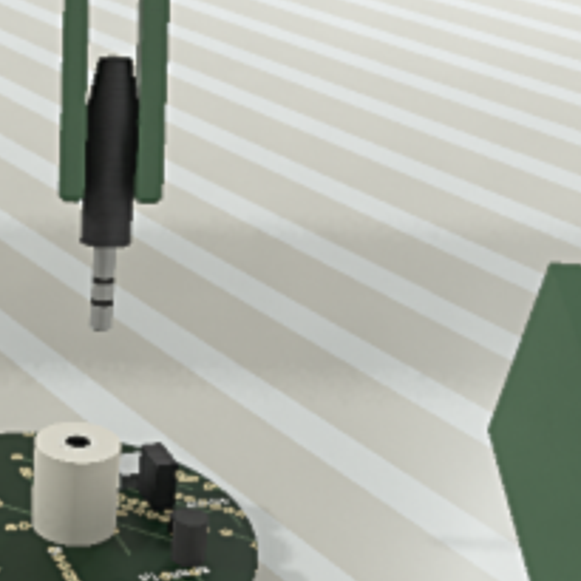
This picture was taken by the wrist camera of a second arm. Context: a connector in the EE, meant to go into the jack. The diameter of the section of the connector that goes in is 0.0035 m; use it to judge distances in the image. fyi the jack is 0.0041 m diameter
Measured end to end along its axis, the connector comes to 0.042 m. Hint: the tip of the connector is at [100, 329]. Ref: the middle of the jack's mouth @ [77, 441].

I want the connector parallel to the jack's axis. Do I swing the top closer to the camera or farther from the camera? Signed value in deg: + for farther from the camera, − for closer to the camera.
-7.0
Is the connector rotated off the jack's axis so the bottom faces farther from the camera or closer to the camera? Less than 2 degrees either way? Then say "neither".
Closer
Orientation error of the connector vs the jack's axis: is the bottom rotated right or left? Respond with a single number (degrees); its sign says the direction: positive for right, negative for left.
0.0
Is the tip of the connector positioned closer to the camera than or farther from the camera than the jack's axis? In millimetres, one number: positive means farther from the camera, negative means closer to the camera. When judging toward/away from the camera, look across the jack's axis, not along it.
5.4
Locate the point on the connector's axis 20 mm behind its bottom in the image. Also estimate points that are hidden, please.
[107, 203]
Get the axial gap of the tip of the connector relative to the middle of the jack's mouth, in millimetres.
17.1
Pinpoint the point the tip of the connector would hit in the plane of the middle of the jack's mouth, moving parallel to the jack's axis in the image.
[95, 426]
